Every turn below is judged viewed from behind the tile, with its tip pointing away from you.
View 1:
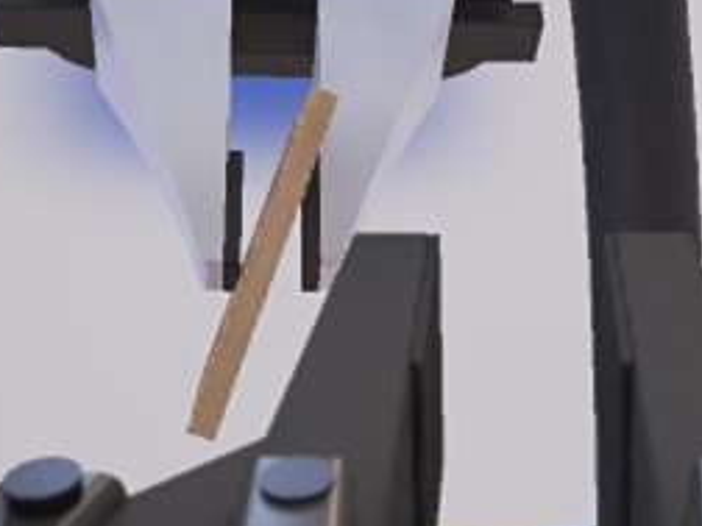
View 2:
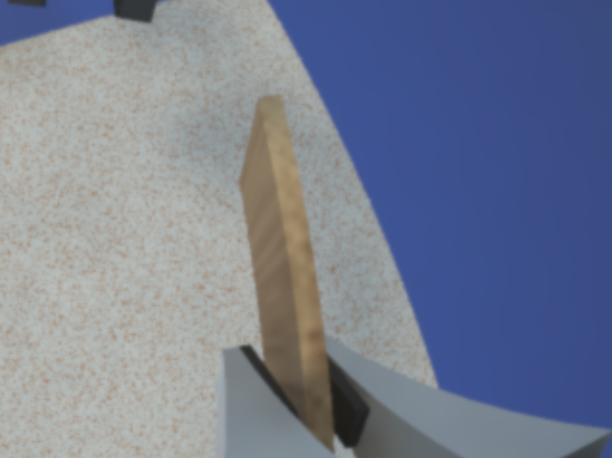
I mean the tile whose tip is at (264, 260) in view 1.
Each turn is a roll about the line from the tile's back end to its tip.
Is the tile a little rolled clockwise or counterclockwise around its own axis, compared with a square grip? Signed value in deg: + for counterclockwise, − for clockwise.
18.6

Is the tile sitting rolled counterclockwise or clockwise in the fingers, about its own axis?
Counterclockwise
